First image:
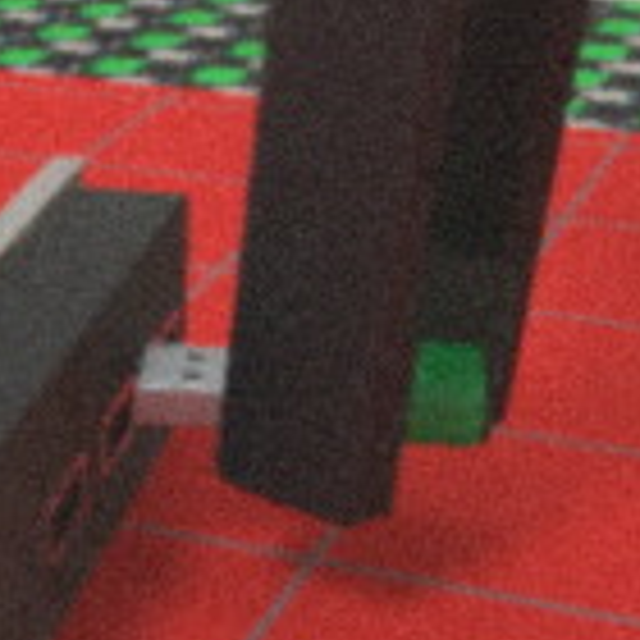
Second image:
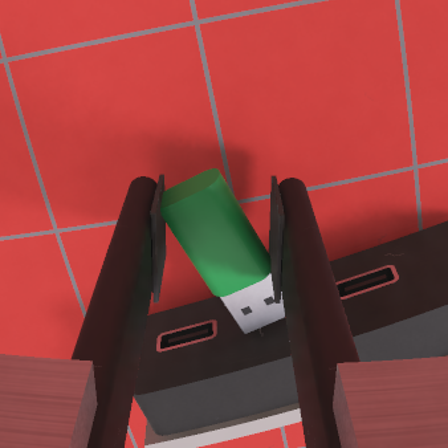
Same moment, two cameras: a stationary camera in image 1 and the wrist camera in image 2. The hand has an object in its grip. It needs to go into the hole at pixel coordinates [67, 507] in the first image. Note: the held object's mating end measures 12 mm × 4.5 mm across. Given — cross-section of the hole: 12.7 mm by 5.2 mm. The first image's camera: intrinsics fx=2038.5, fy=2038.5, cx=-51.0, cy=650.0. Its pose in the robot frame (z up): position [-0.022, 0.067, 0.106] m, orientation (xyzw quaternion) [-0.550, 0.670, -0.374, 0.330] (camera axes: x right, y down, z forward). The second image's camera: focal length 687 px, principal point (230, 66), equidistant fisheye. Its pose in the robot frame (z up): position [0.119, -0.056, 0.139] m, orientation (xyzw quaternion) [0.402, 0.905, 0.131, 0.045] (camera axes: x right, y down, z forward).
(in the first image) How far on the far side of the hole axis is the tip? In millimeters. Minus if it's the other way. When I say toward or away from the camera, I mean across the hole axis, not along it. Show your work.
The first image: tip at (140, 383), hole at (67, 507)
The second image: tip at (269, 318), hole at (365, 282)
Let g be the gap along the axis, d the offset away from the first image's camera, and s the offset downward in the first image
s ≈ -13.7 mm
In the first image it looks 6.2 mm out along the axis: 0.97 g + 0.24 d + 0.01 s = 6.2
In the second image it looks -21.8 mm across the axis (right is positive): -0.92 d + 0.4 s = -21.8
Solving: g = 2.1 mm, d = 17.7 mm
Final answer: 17.7
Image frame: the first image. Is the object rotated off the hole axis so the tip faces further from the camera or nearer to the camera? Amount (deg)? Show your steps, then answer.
If it were straight, the object would be seen about 78° from end-on
It's seen about 86° from end-on
Its back end leans 86 - 78 = 8° further from the camera, so its tip points nearer to the camera
Final answer: 8 degrees nearer
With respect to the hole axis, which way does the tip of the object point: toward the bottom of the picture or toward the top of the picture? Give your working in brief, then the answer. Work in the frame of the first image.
Tip at (140, 383)
30 mm back along its center line: (422, 394)
If it were straight, that would be at (420, 411)
The difference has a component of 18.9 px toward the top of the picture
At about 9.57 px/mm, that's 18.9 / 9.57 = 2.0 mm
Its back end leans asin(2.0 / 30) = 4° that way, so its tip points toward the bottom of the picture
Final answer: Down
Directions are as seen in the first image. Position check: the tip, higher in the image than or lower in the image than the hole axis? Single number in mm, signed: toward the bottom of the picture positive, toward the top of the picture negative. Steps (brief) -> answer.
Tip at (140, 383), hole at (67, 507)
Gap along the axis ≈ 2.1 mm
Pushed straight in, it lands at (121, 381)
Its miss has a component of 130.5 px toward the top of the picture
Scale that way ≈ 9.55 px/mm
Offset = 130.5 / 9.55 = 13.7 mm
Final answer: -13.7
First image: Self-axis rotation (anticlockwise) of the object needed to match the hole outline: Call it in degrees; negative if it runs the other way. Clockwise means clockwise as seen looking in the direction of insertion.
0
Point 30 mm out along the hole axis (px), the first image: (365, 542)
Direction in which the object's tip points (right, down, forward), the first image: [-0.99, -0.06, 0.16]
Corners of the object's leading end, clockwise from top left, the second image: (243, 322), (293, 301), (295, 313), (244, 335)
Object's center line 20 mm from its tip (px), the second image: (225, 249)
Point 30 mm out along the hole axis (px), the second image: (329, 167)
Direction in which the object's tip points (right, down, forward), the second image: [0.46, 0.85, 0.25]
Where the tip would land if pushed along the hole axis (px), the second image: (272, 325)
